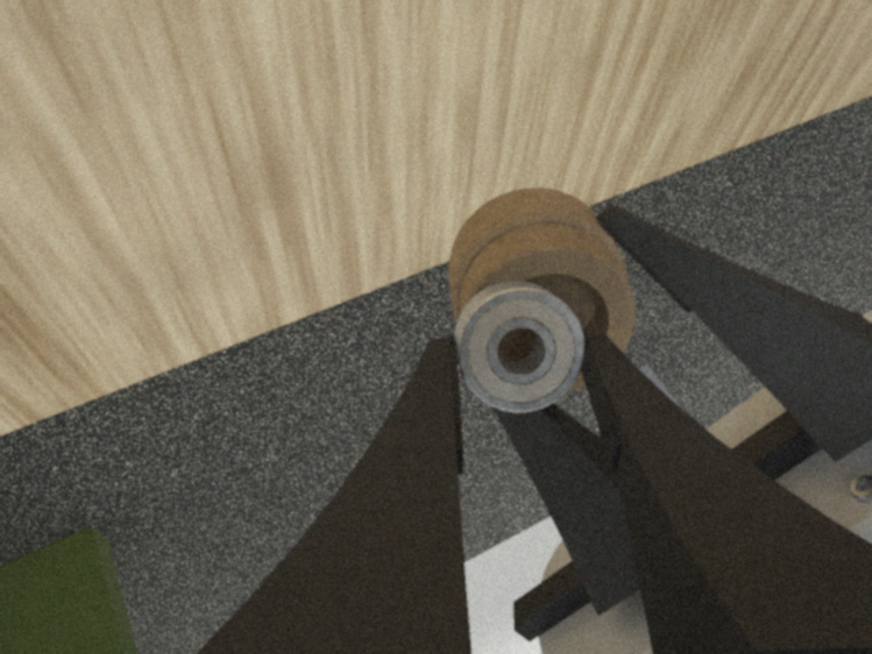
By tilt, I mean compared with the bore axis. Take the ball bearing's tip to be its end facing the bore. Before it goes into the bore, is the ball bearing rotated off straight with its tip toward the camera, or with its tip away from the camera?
It's rotated with its tip away from the camera.
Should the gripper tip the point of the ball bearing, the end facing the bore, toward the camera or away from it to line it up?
Toward the camera
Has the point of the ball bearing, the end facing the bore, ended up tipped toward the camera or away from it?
Away from it
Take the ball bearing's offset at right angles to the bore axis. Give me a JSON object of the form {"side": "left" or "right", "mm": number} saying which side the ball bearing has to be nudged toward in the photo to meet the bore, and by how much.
{"side": "right", "mm": 6.0}
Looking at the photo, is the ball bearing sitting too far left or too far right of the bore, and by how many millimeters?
Too far left, 6.0 mm
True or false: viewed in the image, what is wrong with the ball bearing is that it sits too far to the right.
False
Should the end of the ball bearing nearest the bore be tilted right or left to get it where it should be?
right
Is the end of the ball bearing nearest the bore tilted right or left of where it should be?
left
